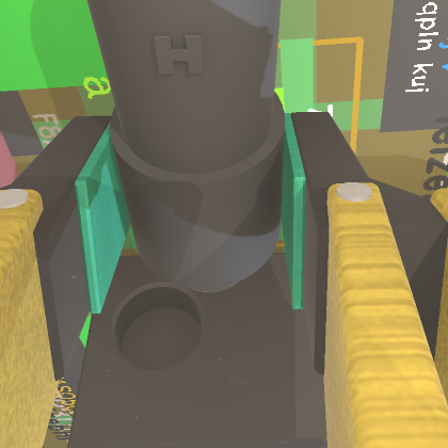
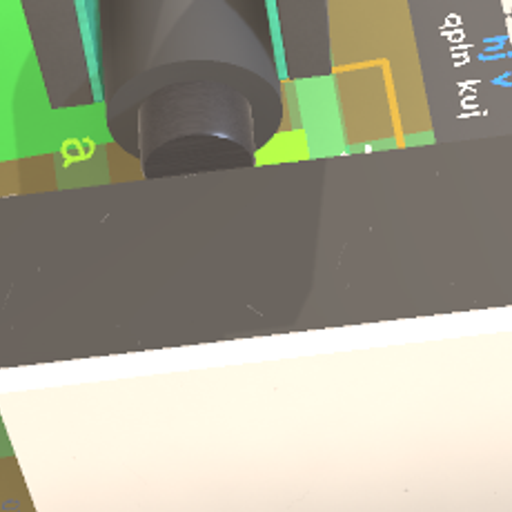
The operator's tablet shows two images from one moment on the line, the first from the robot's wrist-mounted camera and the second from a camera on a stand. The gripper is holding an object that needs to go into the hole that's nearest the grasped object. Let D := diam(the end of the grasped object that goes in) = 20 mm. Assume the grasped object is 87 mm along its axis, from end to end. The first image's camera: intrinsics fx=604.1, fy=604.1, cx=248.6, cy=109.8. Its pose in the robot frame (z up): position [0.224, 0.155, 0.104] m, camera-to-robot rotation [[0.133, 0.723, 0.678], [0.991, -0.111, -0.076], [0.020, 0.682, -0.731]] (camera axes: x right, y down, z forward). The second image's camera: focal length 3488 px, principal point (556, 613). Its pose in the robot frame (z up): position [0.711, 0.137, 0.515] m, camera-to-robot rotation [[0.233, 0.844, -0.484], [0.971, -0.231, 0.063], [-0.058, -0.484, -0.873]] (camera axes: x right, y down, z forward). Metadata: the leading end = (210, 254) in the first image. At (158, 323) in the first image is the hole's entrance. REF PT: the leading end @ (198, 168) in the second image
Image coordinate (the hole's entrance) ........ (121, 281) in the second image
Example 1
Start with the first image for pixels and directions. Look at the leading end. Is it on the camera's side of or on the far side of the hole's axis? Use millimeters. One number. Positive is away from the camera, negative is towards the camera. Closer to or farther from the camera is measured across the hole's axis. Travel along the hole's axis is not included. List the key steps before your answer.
The first image: leading end at (210, 254), hole at (158, 323)
The second image: leading end at (198, 168), hole at (121, 281)
Let g be the gap along the axis, d the offset away from the first image's camera, and s the offset to the right in the first image
s ≈ 14.6 mm
In the first image it looks 11.1 mm out along the axis: 0.48 g + 0.87 d - 0.08 s = 11.1
In the second image it looks 18.9 mm out along the axis: 0.82 g - 0.58 d - 0.03 s = 18.9
Solving: g = 24.1 mm, d = 0.8 mm
Answer: 0.8
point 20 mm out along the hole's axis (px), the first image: (148, 280)
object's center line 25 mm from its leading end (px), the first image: (203, 182)
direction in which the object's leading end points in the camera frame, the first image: [0.01, 0.73, 0.68]
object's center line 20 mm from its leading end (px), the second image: (191, 77)
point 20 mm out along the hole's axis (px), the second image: (115, 186)
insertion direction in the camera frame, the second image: [0.11, 0.87, -0.49]
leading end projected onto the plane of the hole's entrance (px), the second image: (207, 282)
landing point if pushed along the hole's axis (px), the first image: (215, 309)

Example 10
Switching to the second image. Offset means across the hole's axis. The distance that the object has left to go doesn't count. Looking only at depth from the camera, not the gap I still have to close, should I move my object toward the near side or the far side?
Toward the near side.
